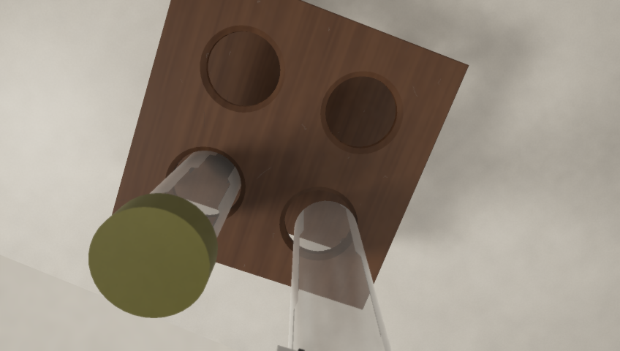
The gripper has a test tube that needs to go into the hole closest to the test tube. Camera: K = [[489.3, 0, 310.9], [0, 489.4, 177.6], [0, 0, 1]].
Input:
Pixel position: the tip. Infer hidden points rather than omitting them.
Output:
(325, 229)
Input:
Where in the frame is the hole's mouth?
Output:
(318, 224)
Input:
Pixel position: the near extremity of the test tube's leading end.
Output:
(323, 203)
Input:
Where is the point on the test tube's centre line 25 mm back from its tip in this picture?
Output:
(328, 257)
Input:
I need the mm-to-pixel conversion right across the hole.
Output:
2.5
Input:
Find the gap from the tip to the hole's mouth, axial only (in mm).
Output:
1.8
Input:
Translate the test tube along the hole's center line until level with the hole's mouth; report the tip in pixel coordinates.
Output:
(325, 228)
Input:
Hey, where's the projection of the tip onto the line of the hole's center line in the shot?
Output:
(318, 226)
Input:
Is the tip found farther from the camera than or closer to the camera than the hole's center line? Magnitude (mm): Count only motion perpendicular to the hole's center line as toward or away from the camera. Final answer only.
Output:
1.9 mm farther
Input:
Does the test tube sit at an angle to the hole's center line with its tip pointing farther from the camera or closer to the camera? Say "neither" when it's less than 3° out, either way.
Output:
neither
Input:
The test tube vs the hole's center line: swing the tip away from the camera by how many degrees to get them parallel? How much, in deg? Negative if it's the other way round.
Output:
1.5
